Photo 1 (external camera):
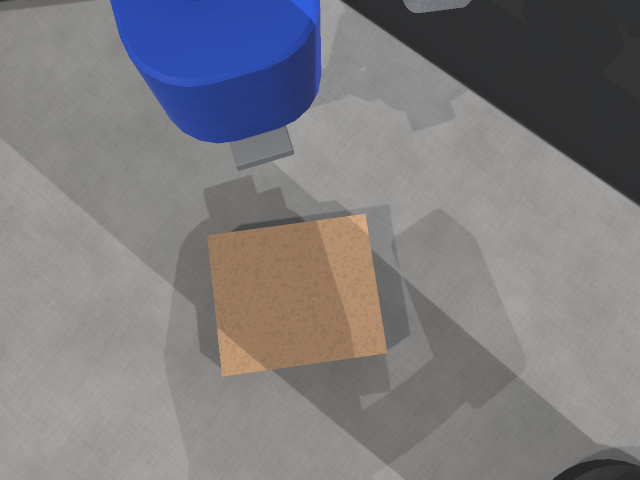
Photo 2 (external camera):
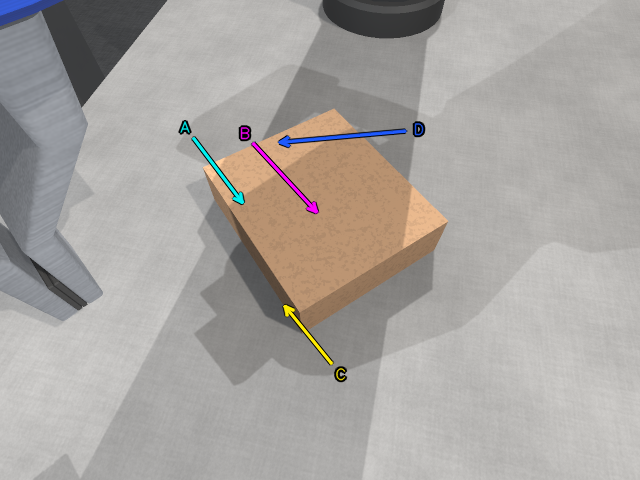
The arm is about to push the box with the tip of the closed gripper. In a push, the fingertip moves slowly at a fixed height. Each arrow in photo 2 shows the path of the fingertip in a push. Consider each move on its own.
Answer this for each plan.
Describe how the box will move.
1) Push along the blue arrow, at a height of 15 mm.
It slides, and turns counterclockwise by about 35° (seen from above).
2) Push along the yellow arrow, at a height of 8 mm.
It slides, and turns clockwise by about 15° (seen from above).
